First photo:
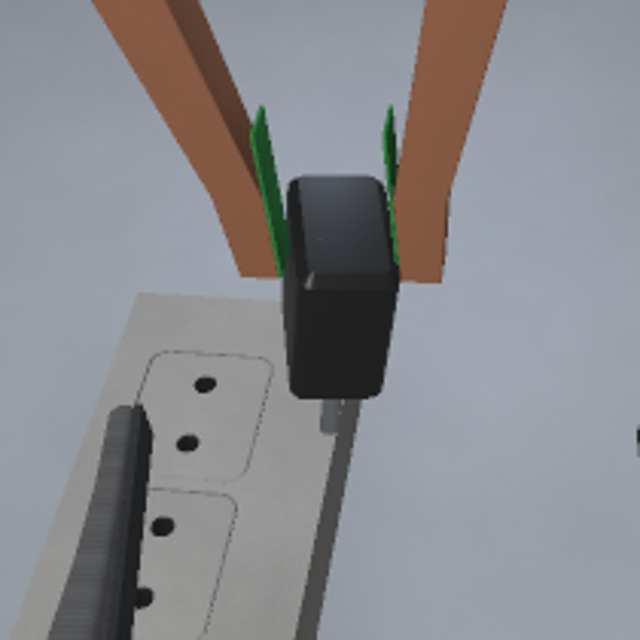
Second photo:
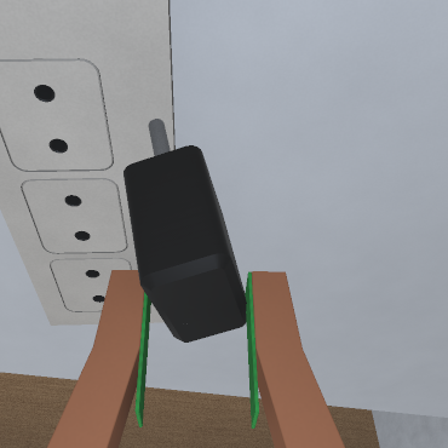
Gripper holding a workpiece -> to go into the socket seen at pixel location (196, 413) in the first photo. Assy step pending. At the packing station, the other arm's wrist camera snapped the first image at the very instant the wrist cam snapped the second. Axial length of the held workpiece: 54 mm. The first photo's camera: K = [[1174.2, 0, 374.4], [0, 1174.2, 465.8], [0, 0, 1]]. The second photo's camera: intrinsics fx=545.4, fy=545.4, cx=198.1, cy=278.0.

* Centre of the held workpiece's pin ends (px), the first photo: [325, 396]
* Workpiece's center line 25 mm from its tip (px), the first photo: [333, 323]
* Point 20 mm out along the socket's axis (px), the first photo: [182, 357]
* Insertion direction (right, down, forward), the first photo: [0.05, 0.61, 0.79]
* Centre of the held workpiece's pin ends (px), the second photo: [166, 148]
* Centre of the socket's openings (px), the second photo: [51, 121]
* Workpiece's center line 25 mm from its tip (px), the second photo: [180, 214]
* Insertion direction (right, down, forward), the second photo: [-0.03, -0.82, 0.57]
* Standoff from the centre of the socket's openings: 11.3 mm
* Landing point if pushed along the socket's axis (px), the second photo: [166, 122]
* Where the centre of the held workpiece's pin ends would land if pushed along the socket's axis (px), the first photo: [329, 427]
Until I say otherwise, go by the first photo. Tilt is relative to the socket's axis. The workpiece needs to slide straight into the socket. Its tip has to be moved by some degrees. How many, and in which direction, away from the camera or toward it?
3 degrees, toward the camera.
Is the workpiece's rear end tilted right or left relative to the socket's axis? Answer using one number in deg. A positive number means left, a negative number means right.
-8
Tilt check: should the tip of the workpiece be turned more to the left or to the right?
right
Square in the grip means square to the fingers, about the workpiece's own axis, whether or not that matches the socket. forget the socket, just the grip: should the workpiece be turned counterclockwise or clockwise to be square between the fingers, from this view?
clockwise
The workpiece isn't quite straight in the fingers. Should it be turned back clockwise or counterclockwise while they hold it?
It should be turned back clockwise, 14 degrees.
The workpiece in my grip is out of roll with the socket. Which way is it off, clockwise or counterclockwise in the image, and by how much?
Counterclockwise, by 14°.
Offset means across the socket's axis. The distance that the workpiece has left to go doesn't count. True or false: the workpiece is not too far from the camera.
True
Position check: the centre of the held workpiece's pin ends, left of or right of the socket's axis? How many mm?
31.0 mm right
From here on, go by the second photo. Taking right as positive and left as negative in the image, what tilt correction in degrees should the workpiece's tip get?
9°
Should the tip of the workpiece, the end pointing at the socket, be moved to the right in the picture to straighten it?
Yes
